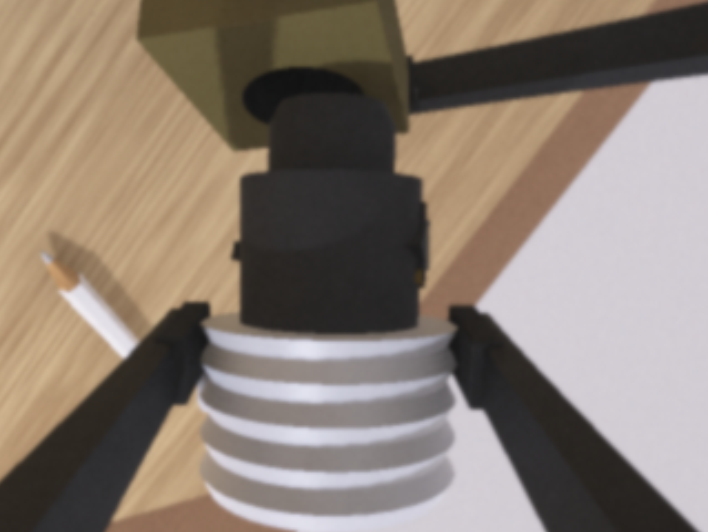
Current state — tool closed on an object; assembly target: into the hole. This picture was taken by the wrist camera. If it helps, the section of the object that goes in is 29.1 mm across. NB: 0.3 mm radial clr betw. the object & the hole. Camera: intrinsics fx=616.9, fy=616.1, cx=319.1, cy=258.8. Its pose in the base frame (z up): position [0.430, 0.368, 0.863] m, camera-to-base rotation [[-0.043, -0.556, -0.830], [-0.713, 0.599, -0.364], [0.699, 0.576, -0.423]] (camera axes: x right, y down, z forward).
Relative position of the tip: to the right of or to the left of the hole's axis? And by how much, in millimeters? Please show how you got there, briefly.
Tip at (332, 105), hole at (304, 102)
Gap along the axis ≈ 3.8 mm
Pushed straight in, it lands at (332, 91)
Its miss has a component of 28.3 px to the right
Scale that way ≈ 4.28 px/mm
Offset = 28.3 / 4.28 = 6.6 mm
=> 6.6 mm right

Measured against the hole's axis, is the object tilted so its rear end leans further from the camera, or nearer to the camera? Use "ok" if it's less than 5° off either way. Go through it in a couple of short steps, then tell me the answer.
If it were straight, the object would be seen about 60° from end-on
It's seen about 77° from end-on
Its rear end leans 77 - 60 = 17° further from the camera, so its tip points nearer to the camera
=> further

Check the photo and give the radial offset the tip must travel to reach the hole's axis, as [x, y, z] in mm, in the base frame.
[-4.6, 3.8, -6.0]

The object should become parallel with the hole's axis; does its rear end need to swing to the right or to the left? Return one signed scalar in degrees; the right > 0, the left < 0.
0

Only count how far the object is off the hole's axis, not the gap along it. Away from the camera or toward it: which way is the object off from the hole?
toward

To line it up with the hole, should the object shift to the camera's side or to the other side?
the other side

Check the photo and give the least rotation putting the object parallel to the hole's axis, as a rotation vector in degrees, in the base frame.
[1, 12, -13]

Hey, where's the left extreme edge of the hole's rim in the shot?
(242, 101)

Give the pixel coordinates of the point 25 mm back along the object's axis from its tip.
(330, 215)

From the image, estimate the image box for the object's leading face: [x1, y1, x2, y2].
[280, 92, 385, 116]

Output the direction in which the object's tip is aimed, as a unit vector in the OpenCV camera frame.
[0.02, -1.00, -0.02]

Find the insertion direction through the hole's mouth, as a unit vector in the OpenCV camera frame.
[0.02, -0.96, 0.28]

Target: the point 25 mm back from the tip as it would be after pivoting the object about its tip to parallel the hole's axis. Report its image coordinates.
(331, 208)
